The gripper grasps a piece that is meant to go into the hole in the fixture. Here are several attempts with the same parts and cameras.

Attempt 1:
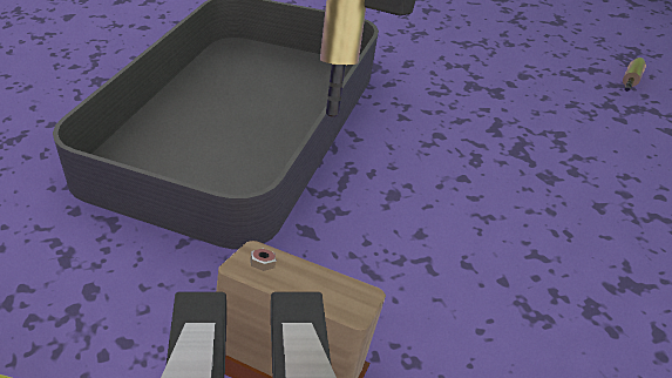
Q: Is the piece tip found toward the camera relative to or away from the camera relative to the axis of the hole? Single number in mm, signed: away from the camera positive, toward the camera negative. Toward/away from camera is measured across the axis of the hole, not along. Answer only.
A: -24.0
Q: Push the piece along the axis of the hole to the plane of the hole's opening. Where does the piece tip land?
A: (293, 300)

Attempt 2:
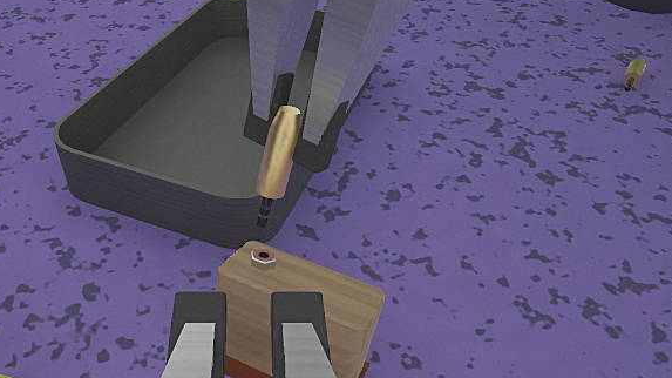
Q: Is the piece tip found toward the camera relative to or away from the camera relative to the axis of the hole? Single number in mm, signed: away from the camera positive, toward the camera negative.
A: -4.5
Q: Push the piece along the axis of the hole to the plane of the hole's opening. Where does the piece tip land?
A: (255, 260)

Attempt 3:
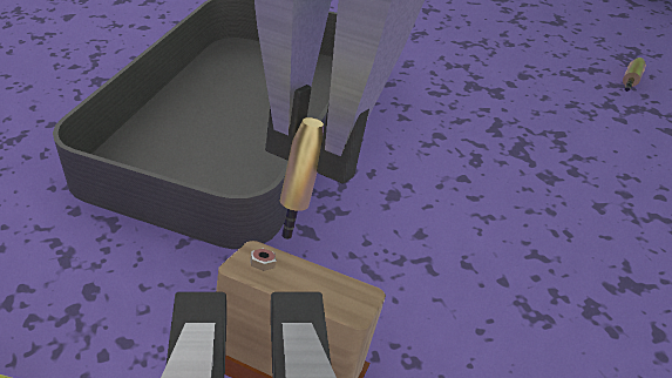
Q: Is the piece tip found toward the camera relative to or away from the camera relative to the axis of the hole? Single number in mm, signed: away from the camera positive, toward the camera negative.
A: -5.6
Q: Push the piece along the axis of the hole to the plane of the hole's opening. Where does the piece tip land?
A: (280, 266)

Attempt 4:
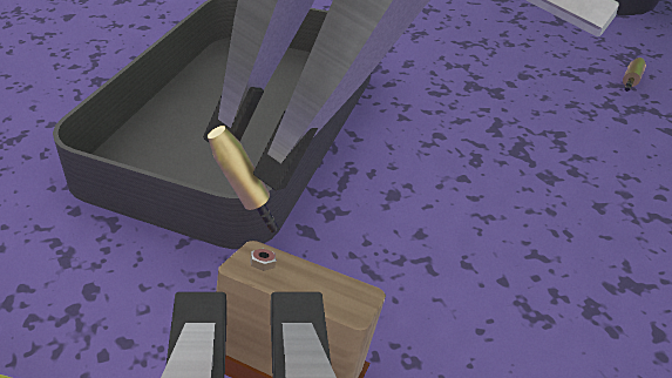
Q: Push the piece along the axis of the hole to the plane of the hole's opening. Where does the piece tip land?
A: (270, 255)
